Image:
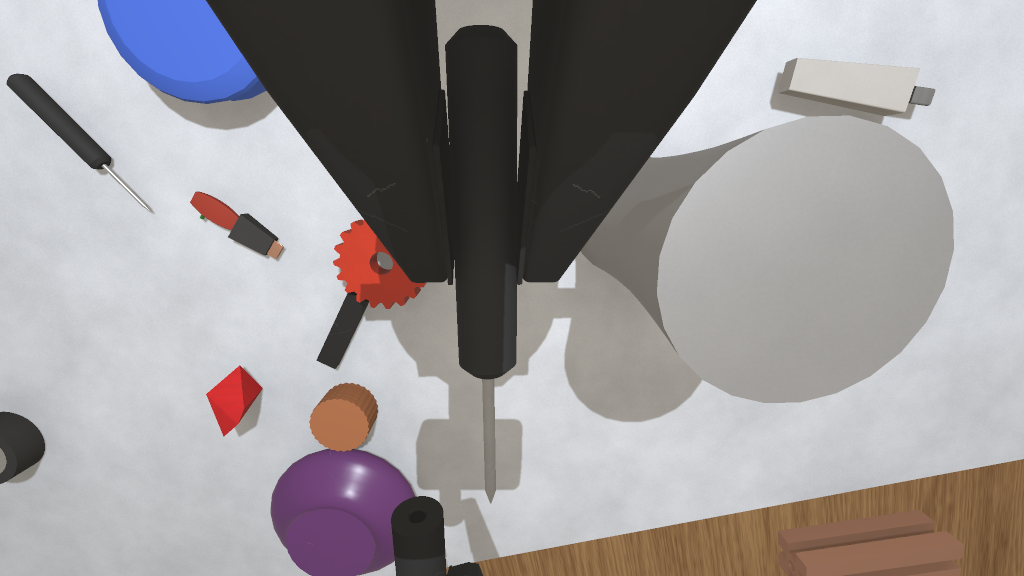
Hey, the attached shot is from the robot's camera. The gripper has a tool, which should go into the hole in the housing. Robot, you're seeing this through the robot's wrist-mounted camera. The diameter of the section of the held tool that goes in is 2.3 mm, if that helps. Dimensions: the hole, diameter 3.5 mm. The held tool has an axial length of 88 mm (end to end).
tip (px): (490, 502)
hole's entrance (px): (417, 515)
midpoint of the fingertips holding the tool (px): (485, 256)
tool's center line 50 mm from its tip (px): (486, 276)
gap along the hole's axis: 4.6 mm
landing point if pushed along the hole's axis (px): (490, 520)
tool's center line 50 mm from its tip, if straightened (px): (489, 275)

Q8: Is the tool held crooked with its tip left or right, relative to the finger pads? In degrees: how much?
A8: right, 1°

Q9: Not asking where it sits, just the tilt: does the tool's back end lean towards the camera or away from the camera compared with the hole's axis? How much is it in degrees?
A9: towards, 1°

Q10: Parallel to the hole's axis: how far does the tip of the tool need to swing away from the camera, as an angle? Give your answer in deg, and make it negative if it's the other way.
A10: -1

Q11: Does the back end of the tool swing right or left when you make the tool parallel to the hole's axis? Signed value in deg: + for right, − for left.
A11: 1

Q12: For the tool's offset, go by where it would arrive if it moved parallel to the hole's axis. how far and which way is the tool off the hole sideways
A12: 15.7 mm right

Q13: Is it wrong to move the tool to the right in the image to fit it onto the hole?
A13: Yes

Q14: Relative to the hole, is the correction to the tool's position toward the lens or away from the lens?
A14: Away from the lens

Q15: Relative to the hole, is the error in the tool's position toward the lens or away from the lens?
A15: Toward the lens
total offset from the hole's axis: 16.1 mm
